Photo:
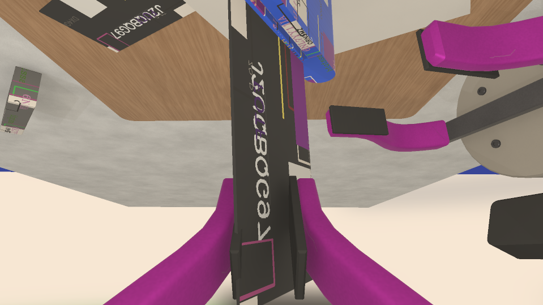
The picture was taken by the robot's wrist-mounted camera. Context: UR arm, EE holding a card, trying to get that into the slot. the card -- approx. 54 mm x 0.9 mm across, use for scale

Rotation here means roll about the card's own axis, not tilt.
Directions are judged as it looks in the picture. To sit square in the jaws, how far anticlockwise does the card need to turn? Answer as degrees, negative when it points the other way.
-28
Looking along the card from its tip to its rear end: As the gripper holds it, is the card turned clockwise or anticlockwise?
Clockwise
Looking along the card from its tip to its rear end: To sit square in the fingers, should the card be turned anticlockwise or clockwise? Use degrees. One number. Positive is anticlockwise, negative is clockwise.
28
